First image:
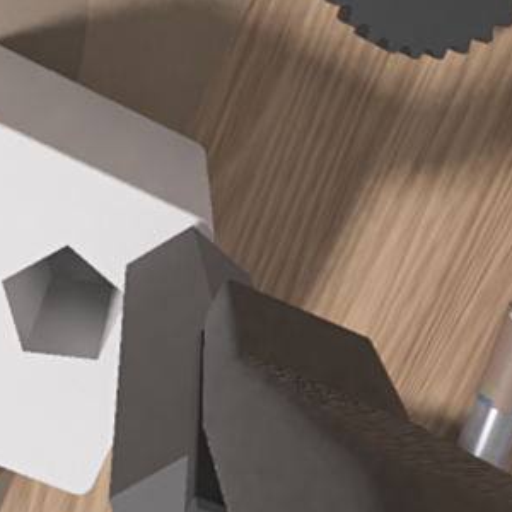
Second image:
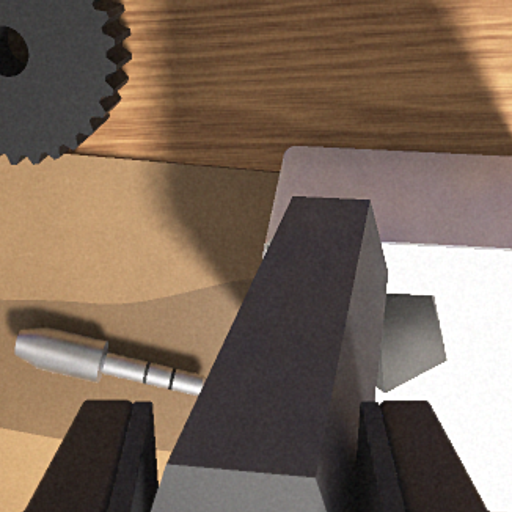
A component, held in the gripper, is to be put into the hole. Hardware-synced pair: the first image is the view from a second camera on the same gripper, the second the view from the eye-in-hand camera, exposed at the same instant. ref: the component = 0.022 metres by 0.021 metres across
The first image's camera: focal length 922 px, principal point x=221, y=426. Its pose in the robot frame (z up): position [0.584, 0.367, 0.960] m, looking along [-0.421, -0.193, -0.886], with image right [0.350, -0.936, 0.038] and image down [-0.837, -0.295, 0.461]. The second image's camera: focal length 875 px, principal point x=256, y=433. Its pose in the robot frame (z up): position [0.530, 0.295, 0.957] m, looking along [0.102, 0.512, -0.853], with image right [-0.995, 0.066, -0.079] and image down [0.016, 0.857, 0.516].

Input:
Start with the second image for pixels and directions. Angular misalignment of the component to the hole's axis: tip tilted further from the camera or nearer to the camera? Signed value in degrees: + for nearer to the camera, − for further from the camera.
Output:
-1
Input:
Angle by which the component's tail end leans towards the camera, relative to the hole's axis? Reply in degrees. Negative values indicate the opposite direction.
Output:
1
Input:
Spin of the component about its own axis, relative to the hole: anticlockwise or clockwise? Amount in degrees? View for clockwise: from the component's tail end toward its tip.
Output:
Anticlockwise, 2°
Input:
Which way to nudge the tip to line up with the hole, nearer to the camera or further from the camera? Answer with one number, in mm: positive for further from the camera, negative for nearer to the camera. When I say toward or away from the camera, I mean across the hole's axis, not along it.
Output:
20
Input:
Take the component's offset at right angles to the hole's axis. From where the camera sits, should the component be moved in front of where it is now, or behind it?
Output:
behind
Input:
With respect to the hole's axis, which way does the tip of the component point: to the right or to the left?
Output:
Right
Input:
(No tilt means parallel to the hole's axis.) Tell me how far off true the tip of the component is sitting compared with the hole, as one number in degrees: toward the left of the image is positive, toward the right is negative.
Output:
-5°
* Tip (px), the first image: x=186, y=289
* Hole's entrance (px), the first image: x=63, y=307
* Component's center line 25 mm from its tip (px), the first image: x=193, y=331
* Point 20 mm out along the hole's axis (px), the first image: x=49, y=350
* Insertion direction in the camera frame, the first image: [-0.04, -0.46, 0.89]
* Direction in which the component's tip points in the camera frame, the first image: [-0.08, -0.39, 0.92]
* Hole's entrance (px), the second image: x=391, y=339
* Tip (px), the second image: x=328, y=249
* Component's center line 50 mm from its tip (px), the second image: x=293, y=372
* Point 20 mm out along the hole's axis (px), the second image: x=397, y=388
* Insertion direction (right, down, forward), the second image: [0.08, -0.52, 0.85]
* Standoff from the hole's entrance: 3 mm
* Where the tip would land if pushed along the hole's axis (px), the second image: x=329, y=244
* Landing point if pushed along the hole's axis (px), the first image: x=186, y=285
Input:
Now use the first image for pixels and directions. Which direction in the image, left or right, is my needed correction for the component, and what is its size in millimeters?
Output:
Left, 21 mm
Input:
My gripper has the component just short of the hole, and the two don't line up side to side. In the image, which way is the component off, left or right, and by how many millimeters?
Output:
Right, 21 mm
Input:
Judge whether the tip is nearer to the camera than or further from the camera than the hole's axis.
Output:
Nearer
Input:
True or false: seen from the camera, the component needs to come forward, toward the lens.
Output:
False
